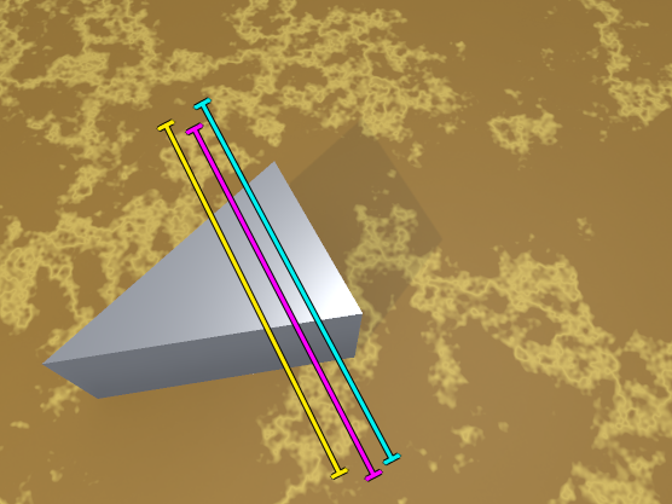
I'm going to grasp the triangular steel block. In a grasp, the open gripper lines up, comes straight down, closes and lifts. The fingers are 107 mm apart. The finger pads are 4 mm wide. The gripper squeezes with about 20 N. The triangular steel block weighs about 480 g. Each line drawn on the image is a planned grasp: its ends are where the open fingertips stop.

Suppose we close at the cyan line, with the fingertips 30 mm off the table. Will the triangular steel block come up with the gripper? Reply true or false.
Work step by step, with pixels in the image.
Open fingertips: (202, 103) and (391, 459)
Way in: clear.
The fingers overlap it by 9 mm from their tips.
Width at the pads: 41 mm
Once gripped, the pads press on it about 20° from head-on.
Weight: about 480 g
Center of mass: (239, 302), 15 mm horizontally from the middle of where it's gripped
The pads can hold that.
Answer: true
